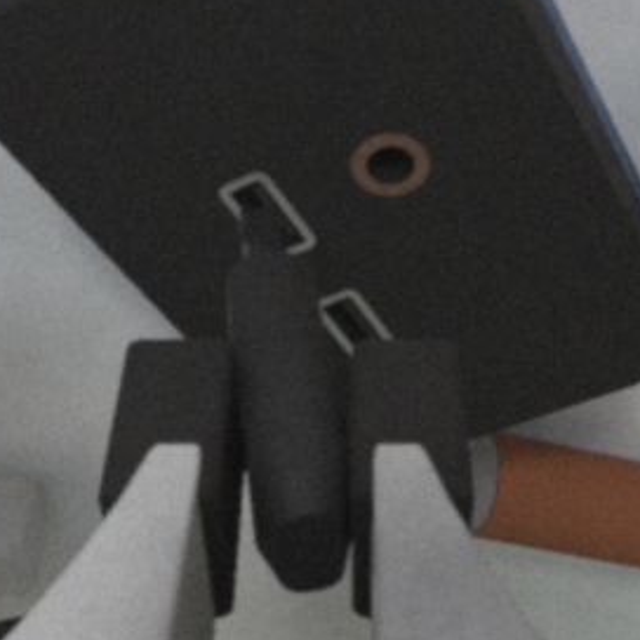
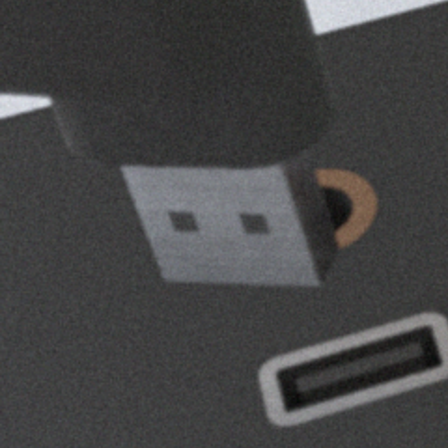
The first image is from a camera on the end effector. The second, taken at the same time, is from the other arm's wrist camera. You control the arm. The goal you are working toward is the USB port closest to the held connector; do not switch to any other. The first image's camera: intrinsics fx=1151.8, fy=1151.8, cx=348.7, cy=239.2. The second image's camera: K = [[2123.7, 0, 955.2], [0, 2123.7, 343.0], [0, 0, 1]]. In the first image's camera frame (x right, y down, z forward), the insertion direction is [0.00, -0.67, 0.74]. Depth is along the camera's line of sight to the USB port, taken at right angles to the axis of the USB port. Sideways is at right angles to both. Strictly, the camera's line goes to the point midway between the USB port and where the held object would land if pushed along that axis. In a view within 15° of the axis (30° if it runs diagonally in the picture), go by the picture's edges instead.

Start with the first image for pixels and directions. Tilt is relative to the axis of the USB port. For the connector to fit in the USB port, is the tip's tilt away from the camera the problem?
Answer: Yes
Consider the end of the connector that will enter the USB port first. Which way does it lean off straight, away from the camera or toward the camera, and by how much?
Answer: Away from the camera, 4.6°
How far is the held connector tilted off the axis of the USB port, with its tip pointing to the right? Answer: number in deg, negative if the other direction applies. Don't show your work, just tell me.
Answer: -8.8
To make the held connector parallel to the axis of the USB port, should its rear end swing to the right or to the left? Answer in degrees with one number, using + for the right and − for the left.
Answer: -8.8
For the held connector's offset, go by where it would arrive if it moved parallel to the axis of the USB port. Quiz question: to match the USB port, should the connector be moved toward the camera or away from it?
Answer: Away from it
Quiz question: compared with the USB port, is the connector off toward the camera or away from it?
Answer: Toward it
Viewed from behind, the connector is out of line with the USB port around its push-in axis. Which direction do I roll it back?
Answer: Counterclockwise
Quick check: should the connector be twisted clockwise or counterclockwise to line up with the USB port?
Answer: counterclockwise
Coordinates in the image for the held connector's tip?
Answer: [260, 246]
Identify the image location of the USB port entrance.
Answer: [268, 217]
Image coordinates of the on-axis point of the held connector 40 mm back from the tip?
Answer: [304, 510]
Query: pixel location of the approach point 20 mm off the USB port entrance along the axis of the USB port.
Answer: [260, 328]
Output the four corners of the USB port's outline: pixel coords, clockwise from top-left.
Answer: [228, 192], [259, 178], [307, 241], [277, 253]
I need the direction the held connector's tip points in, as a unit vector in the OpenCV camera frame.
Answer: [-0.16, -0.62, 0.77]
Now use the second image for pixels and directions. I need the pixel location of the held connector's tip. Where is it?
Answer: [253, 266]
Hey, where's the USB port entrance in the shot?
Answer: [359, 368]
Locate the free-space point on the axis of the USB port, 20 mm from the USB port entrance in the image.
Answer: [291, 184]
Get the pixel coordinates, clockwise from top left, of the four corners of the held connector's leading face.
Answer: [188, 245], [342, 250], [320, 288], [163, 283]
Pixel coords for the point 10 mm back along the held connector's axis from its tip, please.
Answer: [214, 154]
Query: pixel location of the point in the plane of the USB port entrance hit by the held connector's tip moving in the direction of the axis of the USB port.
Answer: [293, 365]
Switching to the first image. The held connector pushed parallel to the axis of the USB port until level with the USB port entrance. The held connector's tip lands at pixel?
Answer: [265, 187]
